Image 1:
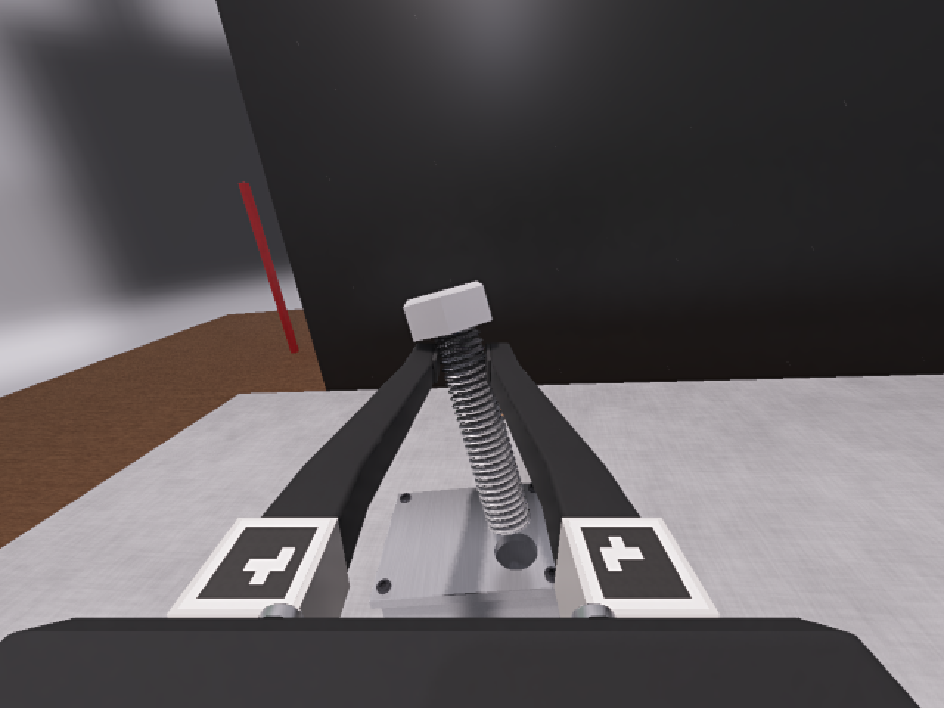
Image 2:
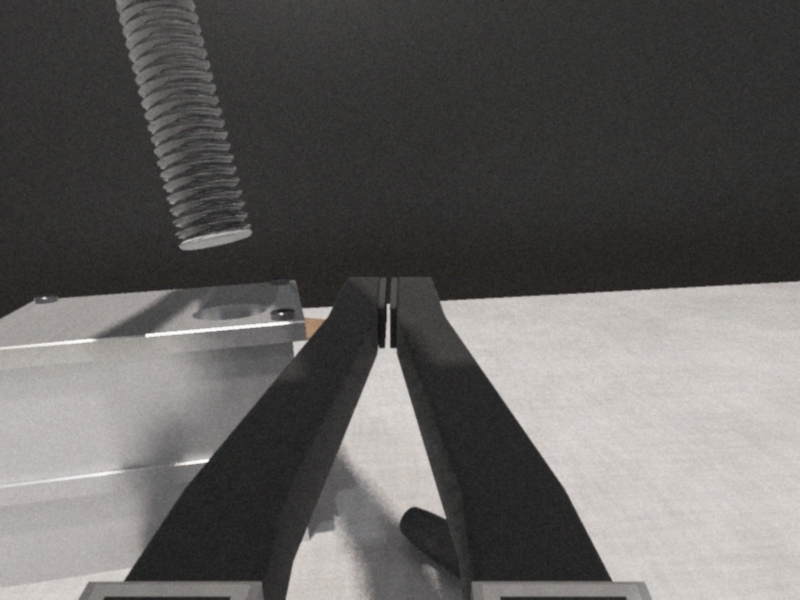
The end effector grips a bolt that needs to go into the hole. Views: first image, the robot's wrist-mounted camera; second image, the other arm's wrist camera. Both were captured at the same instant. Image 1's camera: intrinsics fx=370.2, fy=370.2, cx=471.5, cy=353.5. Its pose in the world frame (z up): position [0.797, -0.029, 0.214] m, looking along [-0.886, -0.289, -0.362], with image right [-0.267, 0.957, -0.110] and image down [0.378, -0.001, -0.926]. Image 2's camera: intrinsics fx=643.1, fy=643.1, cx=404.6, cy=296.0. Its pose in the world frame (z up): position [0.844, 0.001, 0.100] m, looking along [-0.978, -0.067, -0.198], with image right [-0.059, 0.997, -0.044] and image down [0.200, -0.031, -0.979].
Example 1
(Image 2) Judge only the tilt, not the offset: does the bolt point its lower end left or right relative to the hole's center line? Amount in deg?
right, 8.5°

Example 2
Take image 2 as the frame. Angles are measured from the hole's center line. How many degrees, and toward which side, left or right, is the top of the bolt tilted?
8.5 degrees, left

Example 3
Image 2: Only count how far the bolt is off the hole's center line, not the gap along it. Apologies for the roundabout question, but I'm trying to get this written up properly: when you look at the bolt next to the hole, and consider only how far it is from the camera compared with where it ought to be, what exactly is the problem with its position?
It's too close to the camera

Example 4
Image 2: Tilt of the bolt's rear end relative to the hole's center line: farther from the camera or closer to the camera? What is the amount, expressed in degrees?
farther, 11.5°

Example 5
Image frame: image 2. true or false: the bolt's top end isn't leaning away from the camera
false

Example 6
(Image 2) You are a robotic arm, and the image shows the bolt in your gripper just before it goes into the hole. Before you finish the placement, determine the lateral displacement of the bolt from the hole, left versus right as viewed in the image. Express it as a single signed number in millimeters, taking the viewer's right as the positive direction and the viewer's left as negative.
-2 mm

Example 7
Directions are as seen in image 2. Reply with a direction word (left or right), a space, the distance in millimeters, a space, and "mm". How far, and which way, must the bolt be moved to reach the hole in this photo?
right 2 mm

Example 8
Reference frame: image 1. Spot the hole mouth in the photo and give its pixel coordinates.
(515, 550)

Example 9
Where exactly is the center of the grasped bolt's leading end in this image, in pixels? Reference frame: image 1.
(509, 521)

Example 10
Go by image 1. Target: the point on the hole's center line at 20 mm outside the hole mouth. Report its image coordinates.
(512, 518)

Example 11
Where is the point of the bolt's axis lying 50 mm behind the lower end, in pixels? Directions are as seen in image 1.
(480, 418)

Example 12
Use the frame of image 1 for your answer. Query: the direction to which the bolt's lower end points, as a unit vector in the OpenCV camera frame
[0.27, 0.95, 0.17]

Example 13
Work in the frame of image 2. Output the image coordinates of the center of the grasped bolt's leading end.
(217, 242)

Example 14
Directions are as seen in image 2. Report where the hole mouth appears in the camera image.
(230, 311)

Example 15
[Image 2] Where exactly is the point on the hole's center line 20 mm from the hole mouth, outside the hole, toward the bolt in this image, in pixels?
(223, 240)

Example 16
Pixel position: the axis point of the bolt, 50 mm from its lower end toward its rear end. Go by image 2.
(169, 59)

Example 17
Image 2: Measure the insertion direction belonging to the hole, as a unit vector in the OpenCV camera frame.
[0.04, 0.98, 0.20]

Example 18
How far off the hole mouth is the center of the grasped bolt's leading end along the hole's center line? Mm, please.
20 mm

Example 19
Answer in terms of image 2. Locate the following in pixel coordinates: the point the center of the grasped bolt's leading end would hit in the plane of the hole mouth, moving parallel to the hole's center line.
(224, 313)

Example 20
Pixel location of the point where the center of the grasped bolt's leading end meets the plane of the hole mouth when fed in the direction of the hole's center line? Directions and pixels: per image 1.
(512, 553)
